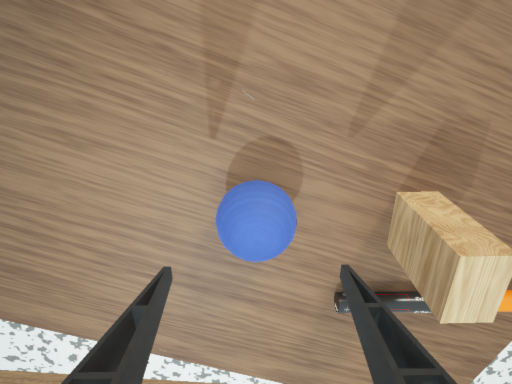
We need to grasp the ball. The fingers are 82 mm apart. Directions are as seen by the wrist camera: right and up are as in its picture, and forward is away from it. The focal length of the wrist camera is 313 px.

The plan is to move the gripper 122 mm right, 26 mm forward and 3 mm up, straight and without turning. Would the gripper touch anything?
Yes.

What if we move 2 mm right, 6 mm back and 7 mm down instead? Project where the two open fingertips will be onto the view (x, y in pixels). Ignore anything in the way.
(172, 290) and (347, 289)

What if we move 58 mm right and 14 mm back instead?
(294, 280) and (479, 278)
